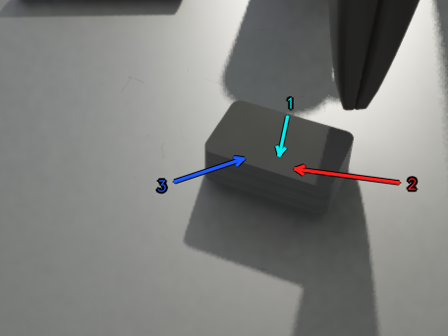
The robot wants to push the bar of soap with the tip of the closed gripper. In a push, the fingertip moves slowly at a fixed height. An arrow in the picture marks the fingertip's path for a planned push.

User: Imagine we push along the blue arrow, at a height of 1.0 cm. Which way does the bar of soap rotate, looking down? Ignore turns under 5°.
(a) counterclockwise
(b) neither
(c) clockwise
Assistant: c
